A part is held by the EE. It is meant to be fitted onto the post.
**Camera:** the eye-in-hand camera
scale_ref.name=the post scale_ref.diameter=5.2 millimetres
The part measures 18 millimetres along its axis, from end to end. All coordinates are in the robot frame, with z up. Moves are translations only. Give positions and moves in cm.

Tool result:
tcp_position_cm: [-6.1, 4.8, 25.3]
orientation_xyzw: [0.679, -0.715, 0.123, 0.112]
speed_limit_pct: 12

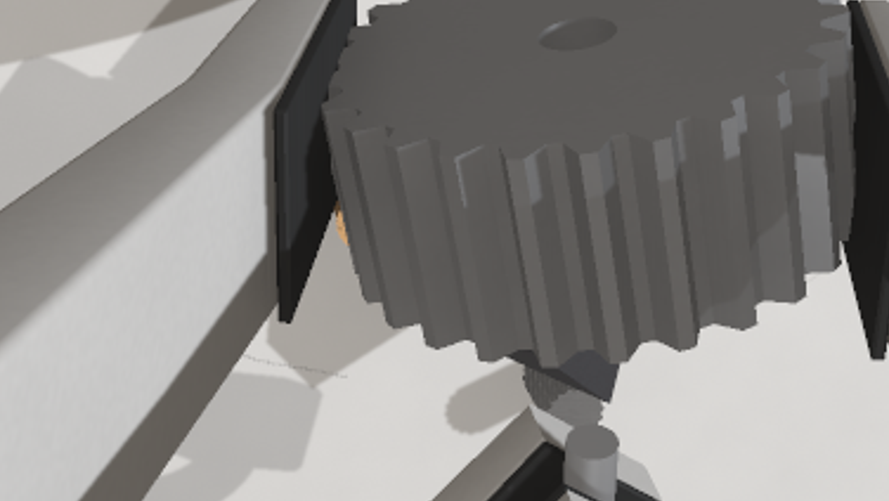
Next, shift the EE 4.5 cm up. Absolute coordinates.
[-6.1, 4.8, 29.8]
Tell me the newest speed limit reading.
12%
